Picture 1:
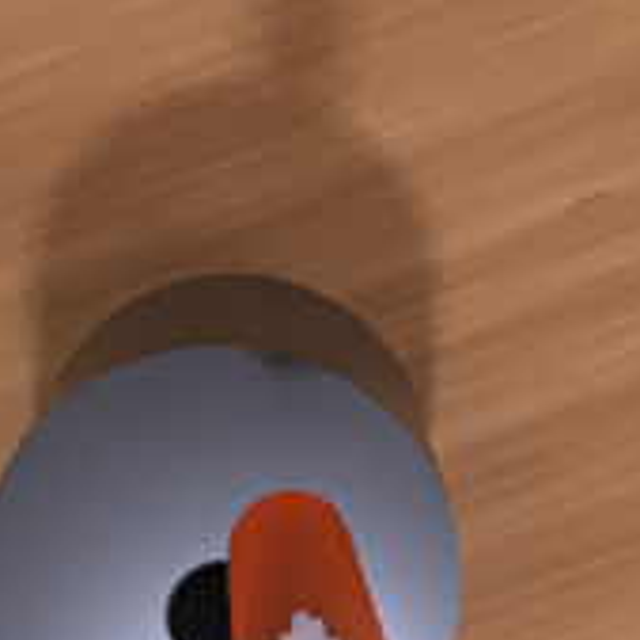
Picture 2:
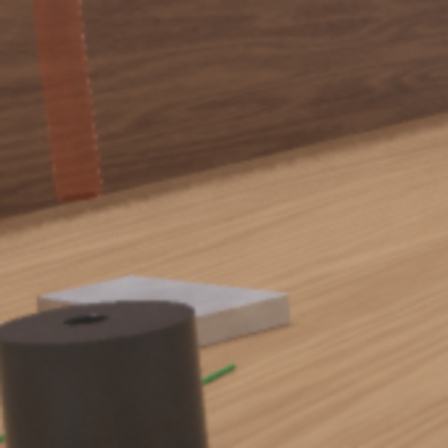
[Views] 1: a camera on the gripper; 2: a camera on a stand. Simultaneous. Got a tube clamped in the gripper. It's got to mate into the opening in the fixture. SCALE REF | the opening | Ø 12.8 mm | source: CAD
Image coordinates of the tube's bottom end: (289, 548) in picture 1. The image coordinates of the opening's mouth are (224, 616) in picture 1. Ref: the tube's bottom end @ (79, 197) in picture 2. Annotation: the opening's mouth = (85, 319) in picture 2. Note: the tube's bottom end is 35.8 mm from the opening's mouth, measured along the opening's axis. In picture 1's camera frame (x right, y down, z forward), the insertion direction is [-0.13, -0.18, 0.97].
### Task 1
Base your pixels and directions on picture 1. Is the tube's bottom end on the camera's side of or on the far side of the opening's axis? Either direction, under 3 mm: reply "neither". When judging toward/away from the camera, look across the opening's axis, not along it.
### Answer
Camera's side

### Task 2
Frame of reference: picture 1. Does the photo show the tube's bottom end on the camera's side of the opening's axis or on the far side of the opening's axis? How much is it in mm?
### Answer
18.6 mm to the camera's side
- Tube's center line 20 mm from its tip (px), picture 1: (299, 598)

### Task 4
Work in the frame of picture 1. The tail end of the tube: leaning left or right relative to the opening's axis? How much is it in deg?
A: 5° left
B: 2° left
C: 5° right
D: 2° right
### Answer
D

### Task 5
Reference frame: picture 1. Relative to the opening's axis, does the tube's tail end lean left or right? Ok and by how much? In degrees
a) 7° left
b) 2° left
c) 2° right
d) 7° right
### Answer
c
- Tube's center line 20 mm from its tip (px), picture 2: (70, 120)
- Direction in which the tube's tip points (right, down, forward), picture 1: [-0.18, -0.12, 0.98]

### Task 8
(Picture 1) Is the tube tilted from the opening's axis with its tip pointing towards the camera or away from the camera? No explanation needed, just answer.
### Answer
Away

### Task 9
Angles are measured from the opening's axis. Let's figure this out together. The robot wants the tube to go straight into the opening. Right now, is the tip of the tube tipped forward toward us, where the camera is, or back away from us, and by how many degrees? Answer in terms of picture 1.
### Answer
Back away from us, 3 degrees.
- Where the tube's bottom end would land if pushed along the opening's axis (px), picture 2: (94, 332)
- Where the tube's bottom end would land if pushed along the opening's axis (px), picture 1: (289, 462)
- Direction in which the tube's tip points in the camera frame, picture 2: [0.11, 0.98, 0.19]
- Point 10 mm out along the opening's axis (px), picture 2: (81, 283)

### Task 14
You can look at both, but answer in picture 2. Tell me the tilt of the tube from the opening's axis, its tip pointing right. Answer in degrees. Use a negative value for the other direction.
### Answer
1

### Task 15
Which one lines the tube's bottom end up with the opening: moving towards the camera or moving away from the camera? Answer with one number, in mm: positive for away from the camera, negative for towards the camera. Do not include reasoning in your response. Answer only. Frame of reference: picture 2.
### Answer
19.5

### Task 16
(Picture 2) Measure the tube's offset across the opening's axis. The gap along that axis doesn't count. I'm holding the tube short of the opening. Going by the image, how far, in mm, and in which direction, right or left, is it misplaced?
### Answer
2.0 mm, right

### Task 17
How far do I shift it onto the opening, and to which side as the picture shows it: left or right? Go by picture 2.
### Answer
2.0 mm to the left
